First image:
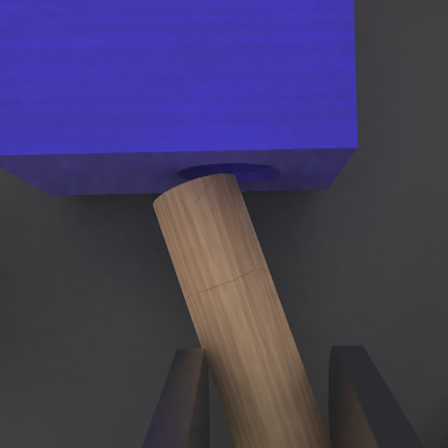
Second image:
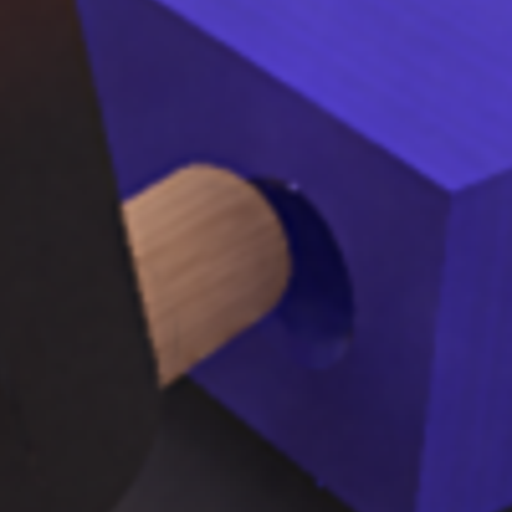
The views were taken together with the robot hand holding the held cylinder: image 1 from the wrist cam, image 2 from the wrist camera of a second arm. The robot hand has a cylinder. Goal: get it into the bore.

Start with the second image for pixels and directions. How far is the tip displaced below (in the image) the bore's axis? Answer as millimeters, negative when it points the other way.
-4.8
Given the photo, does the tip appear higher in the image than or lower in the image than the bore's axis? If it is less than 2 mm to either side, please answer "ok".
higher
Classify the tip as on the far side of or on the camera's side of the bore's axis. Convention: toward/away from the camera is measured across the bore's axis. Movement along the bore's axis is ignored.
far side
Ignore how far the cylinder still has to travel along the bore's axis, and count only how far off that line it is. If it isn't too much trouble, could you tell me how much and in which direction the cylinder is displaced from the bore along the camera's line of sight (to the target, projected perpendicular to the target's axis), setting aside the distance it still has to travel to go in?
4.2 mm away from the camera
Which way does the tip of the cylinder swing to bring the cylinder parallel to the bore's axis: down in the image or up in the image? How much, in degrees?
down, 7.9°
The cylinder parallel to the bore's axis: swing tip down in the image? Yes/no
yes
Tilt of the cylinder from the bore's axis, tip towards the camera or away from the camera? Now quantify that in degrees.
away, 17.2°
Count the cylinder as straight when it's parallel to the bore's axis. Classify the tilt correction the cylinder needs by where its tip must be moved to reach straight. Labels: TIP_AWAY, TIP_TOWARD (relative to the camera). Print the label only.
TIP_TOWARD
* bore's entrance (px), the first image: [229, 173]
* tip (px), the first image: [194, 191]
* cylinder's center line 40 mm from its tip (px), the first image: [270, 408]
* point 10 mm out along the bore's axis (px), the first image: [231, 229]
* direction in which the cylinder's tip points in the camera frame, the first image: [-0.33, -0.94, 0.13]
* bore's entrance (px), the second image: [288, 273]
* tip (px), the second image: [218, 245]
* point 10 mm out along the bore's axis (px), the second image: [201, 308]
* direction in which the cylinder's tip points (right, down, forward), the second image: [0.60, -0.36, 0.71]
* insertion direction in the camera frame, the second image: [0.82, -0.31, 0.48]
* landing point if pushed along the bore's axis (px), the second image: [246, 234]
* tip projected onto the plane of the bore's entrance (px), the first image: [194, 173]
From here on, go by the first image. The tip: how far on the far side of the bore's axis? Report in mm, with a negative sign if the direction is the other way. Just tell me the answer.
-0.6
